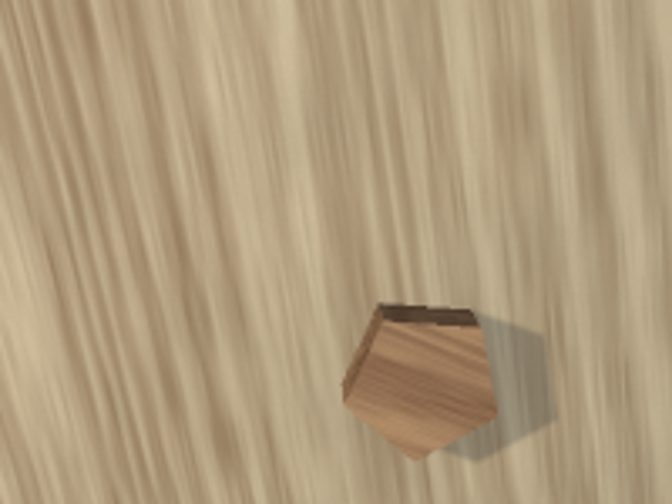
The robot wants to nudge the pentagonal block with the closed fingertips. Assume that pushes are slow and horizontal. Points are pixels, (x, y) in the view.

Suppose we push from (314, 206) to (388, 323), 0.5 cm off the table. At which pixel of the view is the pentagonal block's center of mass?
(420, 376)

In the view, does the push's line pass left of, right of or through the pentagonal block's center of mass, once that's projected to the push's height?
Through it

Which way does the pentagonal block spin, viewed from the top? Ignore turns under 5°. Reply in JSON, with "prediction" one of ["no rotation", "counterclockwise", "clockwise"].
{"prediction": "no rotation"}
